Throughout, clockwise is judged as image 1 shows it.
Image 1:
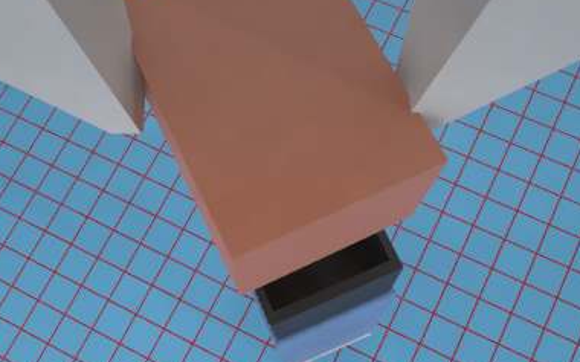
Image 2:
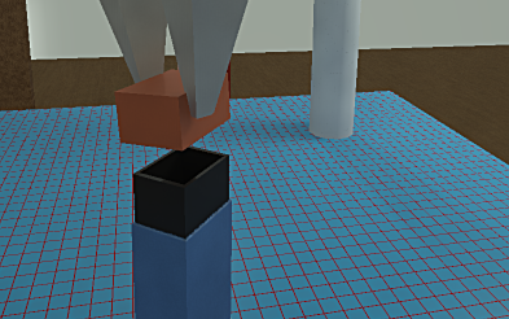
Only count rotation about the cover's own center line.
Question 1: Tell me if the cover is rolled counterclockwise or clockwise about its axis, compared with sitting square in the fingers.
Counterclockwise
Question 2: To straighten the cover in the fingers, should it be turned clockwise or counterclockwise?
Clockwise
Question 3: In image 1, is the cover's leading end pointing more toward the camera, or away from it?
Away
